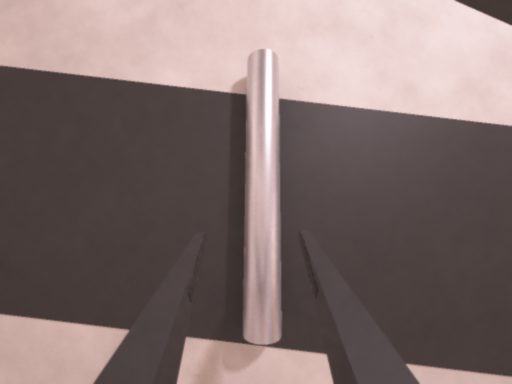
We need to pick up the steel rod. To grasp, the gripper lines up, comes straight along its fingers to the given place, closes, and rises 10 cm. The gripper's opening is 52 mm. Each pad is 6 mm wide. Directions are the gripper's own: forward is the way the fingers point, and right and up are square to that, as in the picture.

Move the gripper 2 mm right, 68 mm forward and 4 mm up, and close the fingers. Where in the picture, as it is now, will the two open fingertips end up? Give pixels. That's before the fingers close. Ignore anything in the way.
(222, 175) and (285, 174)

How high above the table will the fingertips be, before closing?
9 mm

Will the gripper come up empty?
No
